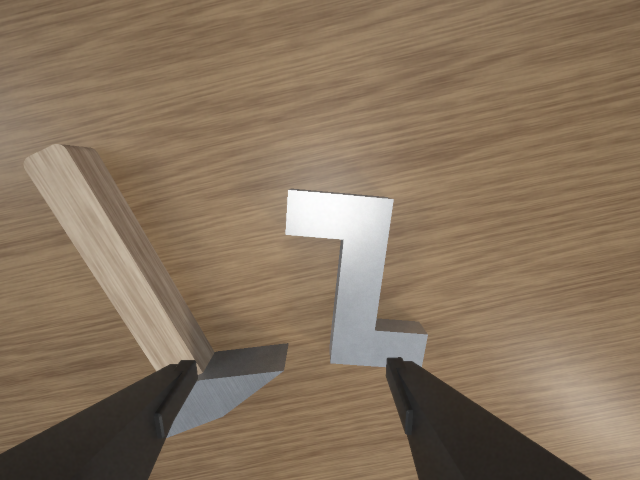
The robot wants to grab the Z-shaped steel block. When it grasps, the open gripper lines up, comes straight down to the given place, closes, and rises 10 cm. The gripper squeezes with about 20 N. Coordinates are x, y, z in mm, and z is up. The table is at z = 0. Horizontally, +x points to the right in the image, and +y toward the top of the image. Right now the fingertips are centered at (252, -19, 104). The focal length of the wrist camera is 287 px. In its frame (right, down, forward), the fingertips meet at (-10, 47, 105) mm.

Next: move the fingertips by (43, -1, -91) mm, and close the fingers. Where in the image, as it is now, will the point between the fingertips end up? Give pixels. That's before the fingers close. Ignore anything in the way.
(366, 279)

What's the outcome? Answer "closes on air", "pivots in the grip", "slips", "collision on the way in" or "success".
success

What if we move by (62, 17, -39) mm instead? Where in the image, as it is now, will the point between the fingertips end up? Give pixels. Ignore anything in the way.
(424, 284)

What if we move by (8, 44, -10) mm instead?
(313, 244)

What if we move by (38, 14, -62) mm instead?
(367, 274)

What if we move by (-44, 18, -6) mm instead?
(173, 317)

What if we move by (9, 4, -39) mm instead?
(316, 309)

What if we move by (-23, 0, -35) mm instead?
(251, 321)

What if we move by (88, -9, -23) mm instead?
(490, 350)
